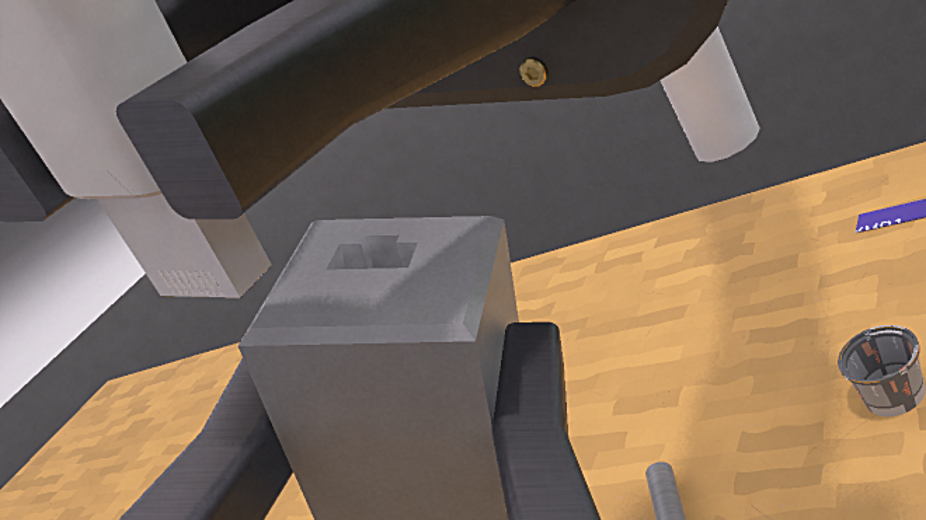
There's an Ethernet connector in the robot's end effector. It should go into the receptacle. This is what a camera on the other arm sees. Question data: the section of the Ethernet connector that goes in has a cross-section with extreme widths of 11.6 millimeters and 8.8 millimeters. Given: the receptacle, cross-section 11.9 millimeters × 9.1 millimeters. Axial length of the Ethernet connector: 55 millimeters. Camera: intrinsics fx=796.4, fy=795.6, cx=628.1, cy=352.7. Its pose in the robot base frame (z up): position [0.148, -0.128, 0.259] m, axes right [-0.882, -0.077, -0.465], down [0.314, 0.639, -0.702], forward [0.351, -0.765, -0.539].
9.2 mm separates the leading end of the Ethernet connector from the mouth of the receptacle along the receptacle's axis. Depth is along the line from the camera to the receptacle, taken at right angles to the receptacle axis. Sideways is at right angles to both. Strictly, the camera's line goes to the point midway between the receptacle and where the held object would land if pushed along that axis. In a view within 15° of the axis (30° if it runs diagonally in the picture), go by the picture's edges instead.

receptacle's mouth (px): (372, 255)
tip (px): (217, 281)
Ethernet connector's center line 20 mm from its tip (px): (125, 127)
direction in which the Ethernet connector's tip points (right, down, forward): [0.16, 0.75, 0.64]
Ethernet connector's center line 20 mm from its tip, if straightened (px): (149, 124)

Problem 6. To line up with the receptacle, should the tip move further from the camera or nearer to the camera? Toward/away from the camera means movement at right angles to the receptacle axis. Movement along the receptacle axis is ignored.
further

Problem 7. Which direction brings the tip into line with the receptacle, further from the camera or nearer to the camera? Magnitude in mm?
further, 12.1 mm

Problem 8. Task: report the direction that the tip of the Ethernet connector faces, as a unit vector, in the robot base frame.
[0.32, -0.02, -0.95]

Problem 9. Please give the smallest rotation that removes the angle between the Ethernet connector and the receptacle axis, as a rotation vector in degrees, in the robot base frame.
[1, -7, 0]

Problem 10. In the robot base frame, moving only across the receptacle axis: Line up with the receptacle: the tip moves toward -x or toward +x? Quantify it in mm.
-x, 9.3 mm

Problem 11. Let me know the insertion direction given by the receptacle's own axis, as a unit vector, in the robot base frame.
[0.44, 0.00, -0.90]

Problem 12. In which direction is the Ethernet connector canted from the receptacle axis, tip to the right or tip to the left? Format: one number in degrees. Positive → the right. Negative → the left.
7

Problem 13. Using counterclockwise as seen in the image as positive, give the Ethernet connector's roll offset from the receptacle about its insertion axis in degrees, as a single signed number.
-14

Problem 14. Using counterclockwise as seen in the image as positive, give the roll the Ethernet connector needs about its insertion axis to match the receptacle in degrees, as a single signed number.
14
